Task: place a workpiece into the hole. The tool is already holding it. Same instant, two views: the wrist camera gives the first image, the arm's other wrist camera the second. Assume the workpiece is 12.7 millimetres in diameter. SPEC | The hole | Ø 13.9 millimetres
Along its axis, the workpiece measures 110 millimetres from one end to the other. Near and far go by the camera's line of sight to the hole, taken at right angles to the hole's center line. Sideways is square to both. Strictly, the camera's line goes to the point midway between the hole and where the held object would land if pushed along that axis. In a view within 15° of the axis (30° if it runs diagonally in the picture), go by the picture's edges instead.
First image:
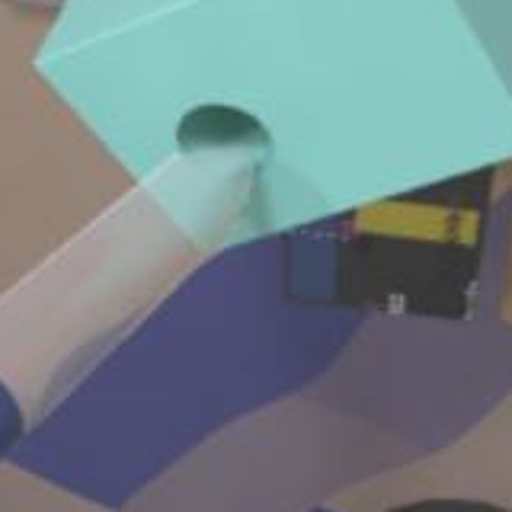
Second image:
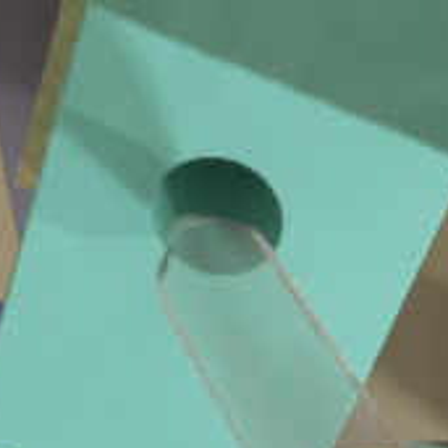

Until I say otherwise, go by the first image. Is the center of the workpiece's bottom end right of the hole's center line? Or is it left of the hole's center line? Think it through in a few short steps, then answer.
Tip at (246, 154), hole at (225, 142)
Gap along the axis ≈ 0.7 mm
Pushed straight in, it lands at (247, 151)
Its miss has a component of 24.3 px right
Scale that way ≈ 7.24 px/mm
Offset = 24.3 / 7.24 = 3.4 mm
Answer: Right
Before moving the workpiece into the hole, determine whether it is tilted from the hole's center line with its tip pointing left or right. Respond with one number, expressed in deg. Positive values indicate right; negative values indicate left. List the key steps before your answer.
Tip at (246, 154)
50 mm back along its center line: (5, 371)
If it were straight, that would be at (153, 455)
The difference has a component of 167.6 px left
At about 9.54 px/mm, that's 167.6 / 9.54 = 17.6 mm
Its rear end leans asin(17.6 / 50) = 21° that way, so its tip points right
Answer: 21
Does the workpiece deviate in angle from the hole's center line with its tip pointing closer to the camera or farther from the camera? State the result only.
Farther
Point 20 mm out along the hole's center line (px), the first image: (191, 244)
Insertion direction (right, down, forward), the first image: [0.06, -0.69, 0.73]
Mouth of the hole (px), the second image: (217, 217)
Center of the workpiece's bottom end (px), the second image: (187, 228)
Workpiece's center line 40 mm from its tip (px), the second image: (307, 428)
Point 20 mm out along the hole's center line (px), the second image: (203, 326)
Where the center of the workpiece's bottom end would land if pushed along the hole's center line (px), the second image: (187, 225)
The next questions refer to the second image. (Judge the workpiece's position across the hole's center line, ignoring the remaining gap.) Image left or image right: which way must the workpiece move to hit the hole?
Image right
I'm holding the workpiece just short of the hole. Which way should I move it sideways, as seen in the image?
Right.
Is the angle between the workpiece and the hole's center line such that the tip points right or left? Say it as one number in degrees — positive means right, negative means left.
-19
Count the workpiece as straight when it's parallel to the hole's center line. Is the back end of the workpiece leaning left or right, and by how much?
Right, 19°
